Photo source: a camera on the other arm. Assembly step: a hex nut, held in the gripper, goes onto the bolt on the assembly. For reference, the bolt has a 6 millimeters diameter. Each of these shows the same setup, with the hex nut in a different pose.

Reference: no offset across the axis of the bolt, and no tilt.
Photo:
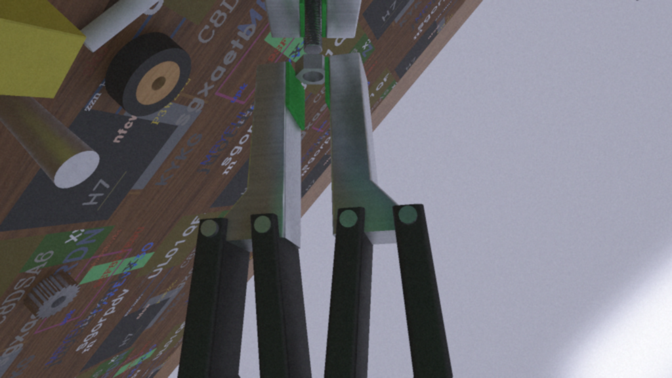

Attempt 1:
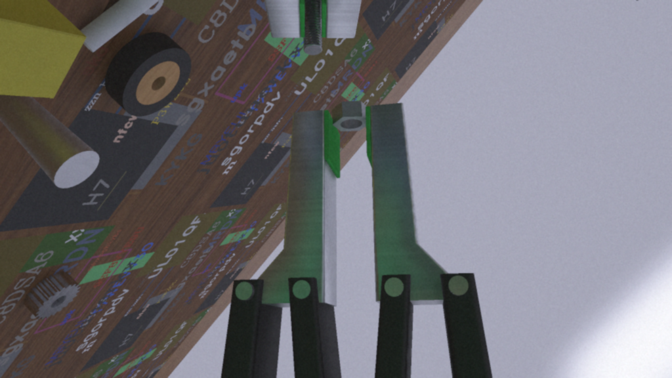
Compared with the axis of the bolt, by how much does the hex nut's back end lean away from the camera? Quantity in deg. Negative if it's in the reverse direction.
-1
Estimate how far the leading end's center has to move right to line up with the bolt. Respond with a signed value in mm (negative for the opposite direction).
-11
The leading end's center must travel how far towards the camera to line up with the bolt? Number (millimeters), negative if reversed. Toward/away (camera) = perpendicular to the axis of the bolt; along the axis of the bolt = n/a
-3
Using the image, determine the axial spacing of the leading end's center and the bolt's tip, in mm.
21 mm

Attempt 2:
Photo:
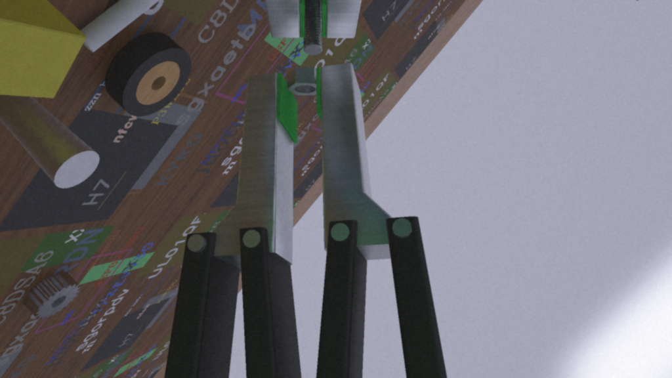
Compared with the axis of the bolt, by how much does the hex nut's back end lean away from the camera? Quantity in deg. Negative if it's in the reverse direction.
7
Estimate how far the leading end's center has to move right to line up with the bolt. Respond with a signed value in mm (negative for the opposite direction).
2
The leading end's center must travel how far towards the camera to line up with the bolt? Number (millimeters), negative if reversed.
-2
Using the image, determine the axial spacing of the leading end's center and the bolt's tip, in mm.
9 mm

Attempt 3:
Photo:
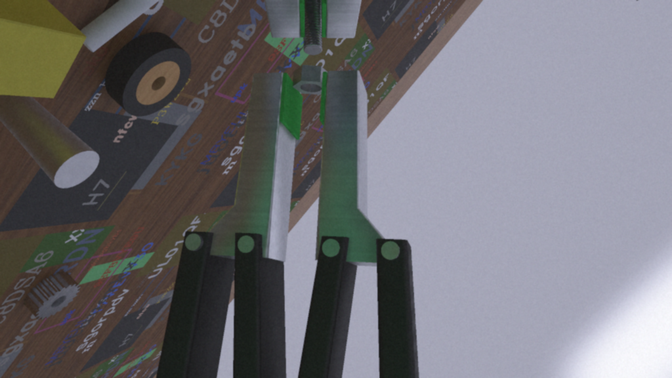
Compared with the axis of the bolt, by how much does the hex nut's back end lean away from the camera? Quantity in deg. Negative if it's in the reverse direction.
6
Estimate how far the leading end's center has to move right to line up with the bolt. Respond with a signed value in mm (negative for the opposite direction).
0
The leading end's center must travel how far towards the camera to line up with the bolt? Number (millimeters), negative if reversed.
-3
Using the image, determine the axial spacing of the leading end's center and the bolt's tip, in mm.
10 mm

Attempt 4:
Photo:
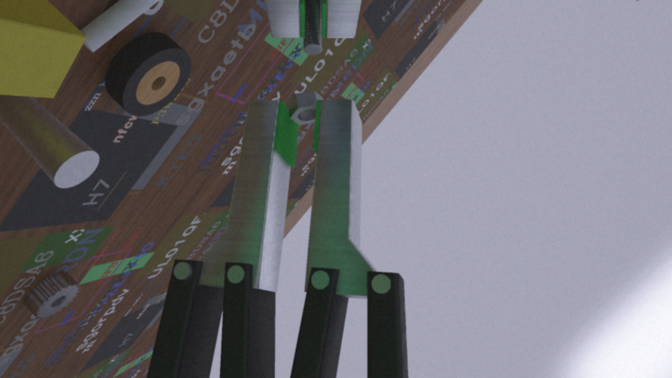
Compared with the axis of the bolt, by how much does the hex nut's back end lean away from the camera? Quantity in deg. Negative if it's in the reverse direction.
-6
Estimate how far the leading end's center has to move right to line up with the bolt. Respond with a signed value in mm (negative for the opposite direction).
2
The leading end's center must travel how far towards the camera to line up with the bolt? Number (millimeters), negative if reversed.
-1
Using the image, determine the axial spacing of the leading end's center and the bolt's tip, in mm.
18 mm

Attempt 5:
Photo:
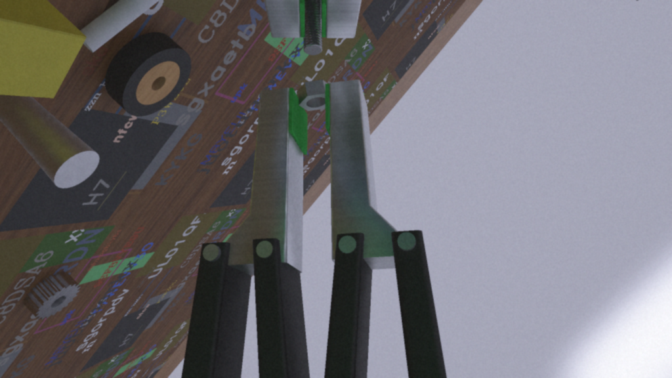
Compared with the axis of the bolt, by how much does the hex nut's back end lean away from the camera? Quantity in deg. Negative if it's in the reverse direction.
-2
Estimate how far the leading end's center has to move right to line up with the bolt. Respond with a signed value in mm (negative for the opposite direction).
0
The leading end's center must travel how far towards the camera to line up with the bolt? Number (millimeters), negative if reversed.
4
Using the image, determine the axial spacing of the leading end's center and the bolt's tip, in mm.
11 mm

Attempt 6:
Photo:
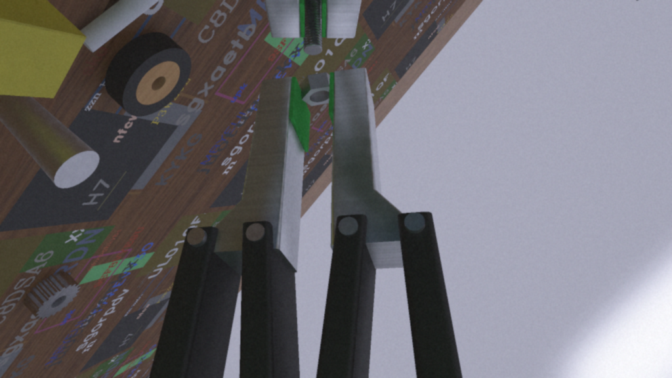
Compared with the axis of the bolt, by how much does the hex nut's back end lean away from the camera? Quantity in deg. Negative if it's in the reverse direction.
-3
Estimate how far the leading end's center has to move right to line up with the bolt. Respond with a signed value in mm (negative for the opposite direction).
-1
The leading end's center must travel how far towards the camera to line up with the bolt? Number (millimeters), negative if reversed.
-2
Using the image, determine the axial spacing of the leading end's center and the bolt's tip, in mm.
12 mm
